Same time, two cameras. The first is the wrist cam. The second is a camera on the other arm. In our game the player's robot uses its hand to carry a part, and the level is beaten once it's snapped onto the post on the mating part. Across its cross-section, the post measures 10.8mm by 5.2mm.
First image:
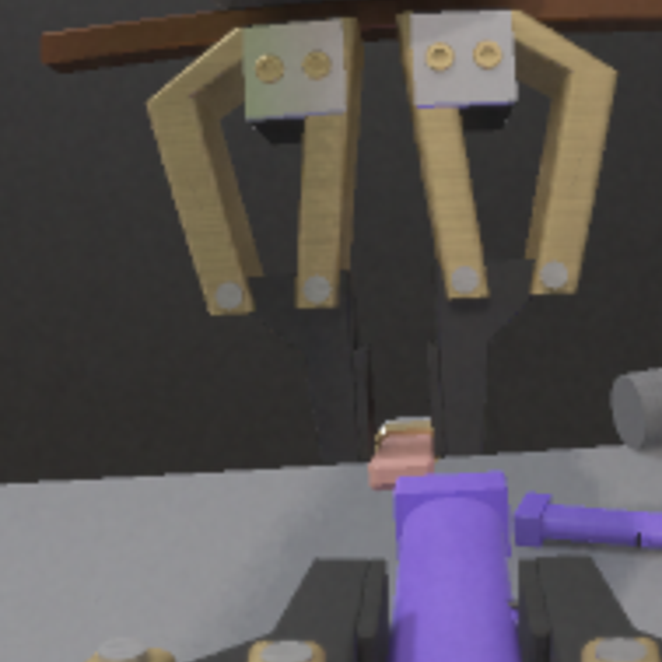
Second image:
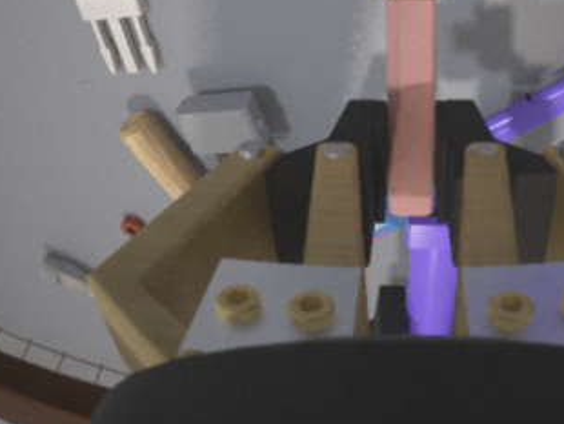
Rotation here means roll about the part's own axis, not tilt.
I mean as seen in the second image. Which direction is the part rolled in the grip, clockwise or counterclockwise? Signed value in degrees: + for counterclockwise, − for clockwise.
-3
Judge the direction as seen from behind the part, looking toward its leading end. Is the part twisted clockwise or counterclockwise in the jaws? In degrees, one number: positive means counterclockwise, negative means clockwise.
+3
